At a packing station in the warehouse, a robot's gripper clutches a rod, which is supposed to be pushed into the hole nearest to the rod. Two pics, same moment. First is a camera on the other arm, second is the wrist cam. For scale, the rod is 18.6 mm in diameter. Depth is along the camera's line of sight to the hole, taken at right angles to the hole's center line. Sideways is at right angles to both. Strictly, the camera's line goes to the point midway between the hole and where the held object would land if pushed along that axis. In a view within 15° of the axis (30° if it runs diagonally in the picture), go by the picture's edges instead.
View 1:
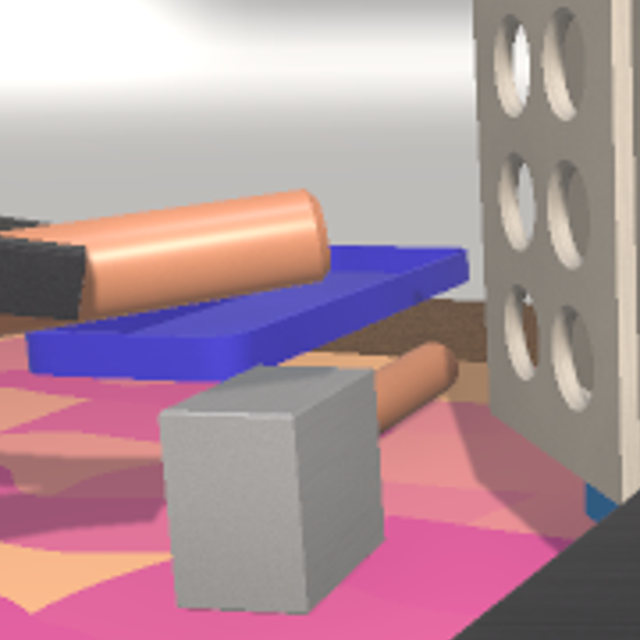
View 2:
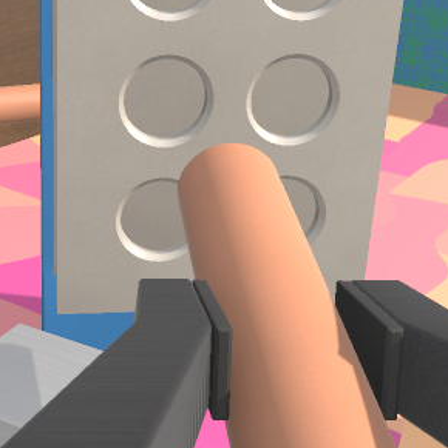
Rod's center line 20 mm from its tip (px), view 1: [215, 250]
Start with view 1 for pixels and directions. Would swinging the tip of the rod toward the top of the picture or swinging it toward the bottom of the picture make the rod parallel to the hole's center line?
Down
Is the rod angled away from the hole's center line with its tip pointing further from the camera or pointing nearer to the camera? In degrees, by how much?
4 degrees nearer
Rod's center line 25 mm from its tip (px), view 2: [248, 254]
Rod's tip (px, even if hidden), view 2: [226, 184]
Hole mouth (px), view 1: [516, 201]
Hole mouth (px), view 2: [166, 101]
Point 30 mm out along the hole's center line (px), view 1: [378, 210]
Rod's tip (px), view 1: [322, 233]
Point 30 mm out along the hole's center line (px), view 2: [190, 145]
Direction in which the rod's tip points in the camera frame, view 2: [-0.02, -0.47, 0.88]
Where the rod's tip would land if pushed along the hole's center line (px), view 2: [186, 116]
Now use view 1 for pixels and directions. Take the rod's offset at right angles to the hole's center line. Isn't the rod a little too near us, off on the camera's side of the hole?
Yes
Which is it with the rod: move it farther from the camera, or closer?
Move it farther from the camera, 4.2 mm.
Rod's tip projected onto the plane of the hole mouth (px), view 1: [524, 220]
